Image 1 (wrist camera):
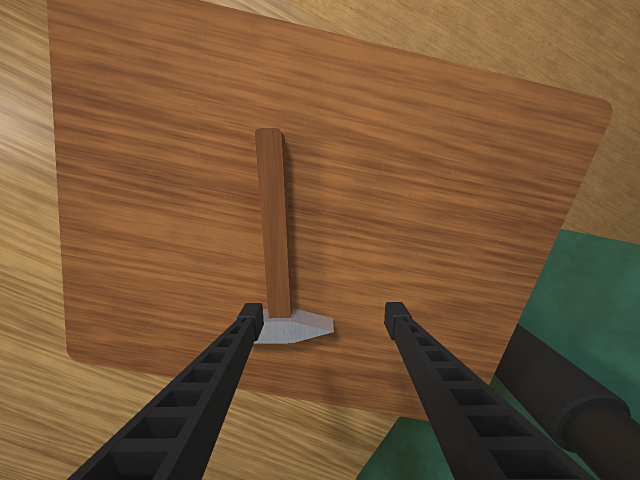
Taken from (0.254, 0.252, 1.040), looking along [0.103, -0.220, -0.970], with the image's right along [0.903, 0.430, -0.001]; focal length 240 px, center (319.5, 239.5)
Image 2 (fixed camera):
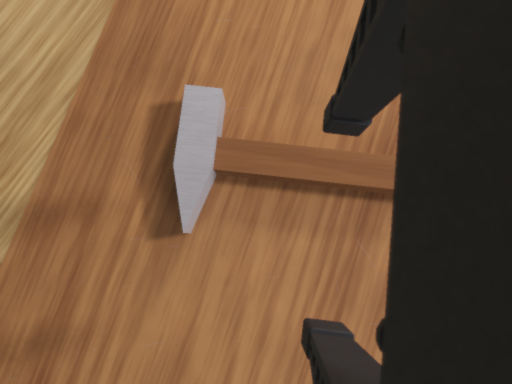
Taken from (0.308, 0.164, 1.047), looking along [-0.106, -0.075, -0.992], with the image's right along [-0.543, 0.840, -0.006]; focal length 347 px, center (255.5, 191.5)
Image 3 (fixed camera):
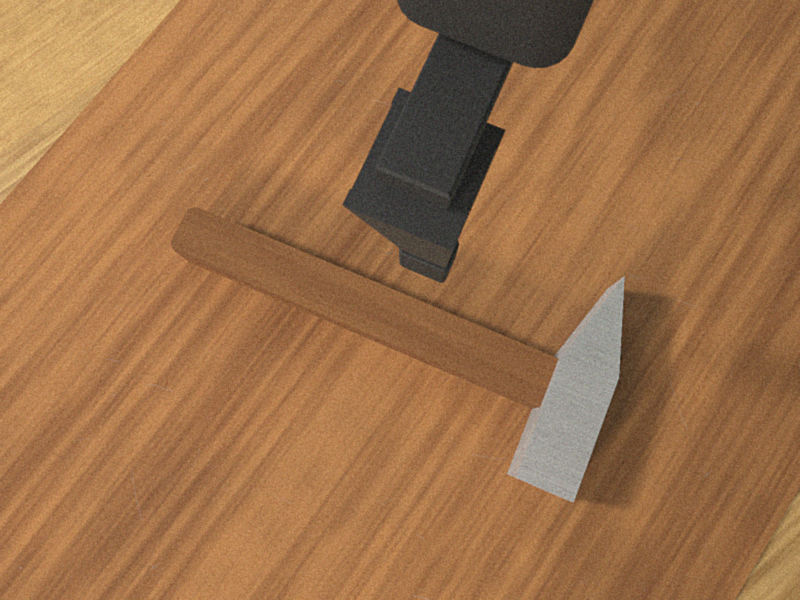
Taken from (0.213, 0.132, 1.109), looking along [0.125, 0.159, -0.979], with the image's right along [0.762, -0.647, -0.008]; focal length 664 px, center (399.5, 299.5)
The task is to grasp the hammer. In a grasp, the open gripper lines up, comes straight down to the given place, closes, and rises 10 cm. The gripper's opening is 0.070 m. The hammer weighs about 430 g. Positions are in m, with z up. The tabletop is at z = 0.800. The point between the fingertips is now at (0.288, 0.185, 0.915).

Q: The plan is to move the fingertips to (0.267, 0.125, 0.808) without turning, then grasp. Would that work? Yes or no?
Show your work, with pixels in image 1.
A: Open fingertips: (246, 297) and (312, 297)
Their height above the table: 0.008 m
Way in: clear.
The fingers overlap it by 0.011 m from their tips.
Width at the pads: 0.022 m
Once gripped, the pads press on it head-on.
Weight: about 430 g
Center of mass: (278, 315), 0.020 m horizontally from the middle of where it's gripped
The pads can hold that.
Answer: Yes
